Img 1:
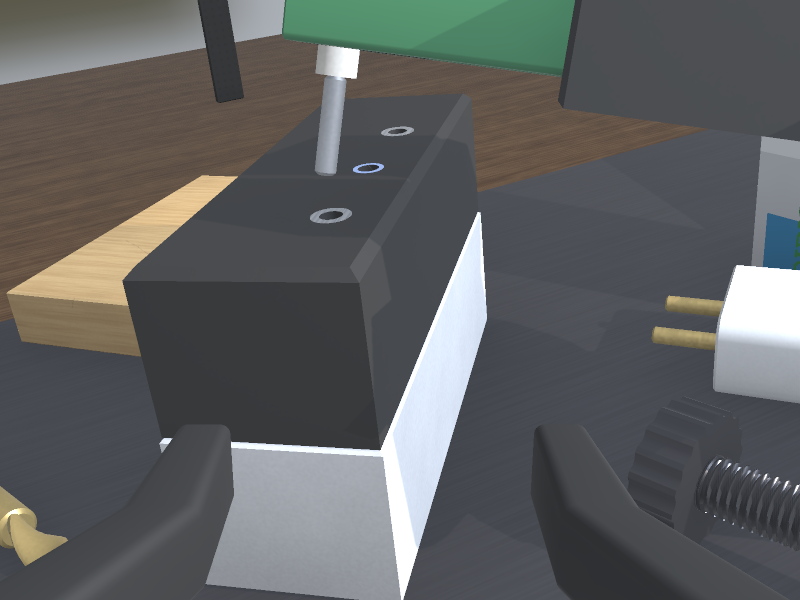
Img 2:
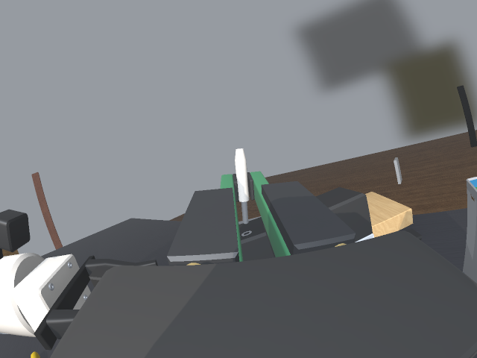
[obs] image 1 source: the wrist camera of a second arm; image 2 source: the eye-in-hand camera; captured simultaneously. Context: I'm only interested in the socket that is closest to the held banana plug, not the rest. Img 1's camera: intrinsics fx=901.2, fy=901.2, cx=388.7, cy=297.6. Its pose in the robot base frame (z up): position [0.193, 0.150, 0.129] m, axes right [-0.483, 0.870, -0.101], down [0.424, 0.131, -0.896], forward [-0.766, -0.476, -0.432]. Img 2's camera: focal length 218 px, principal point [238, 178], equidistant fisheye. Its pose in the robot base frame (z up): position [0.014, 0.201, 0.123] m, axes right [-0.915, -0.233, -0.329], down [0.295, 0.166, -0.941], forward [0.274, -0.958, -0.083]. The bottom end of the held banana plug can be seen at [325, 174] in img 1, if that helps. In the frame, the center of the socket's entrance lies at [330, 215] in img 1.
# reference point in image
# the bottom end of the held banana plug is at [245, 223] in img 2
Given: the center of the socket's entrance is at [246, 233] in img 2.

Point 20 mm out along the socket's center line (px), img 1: [316, 110]
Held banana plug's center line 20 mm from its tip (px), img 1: [337, 64]
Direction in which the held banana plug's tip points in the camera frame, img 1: [-0.13, 0.96, 0.25]
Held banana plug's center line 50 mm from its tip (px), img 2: [240, 154]
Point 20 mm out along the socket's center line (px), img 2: [237, 208]
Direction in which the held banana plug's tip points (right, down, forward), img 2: [0.09, 0.96, 0.26]
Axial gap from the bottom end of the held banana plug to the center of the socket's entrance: 7.3 mm
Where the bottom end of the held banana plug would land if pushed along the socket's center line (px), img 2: [249, 232]
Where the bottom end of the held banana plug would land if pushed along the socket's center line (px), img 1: [330, 211]
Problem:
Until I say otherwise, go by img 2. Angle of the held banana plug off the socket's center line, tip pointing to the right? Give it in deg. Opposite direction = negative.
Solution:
-13.3
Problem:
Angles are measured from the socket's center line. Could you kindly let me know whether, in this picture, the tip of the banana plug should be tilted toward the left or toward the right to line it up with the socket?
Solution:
The tip should be tilted toward the right.
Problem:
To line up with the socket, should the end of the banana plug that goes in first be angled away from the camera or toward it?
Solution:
toward
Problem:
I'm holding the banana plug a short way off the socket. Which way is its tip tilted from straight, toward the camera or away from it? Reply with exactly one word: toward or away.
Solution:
away
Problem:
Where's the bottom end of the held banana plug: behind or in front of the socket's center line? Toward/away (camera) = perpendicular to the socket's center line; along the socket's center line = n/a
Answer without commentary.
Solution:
Behind
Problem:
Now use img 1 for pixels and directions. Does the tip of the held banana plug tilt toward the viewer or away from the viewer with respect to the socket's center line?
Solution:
Toward
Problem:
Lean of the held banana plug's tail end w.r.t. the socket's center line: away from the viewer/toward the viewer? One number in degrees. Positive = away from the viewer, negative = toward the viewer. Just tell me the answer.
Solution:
9.9
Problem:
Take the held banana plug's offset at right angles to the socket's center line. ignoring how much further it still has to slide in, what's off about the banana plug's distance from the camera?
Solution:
it's too far
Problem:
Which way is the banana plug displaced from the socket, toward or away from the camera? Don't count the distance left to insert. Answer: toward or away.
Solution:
away
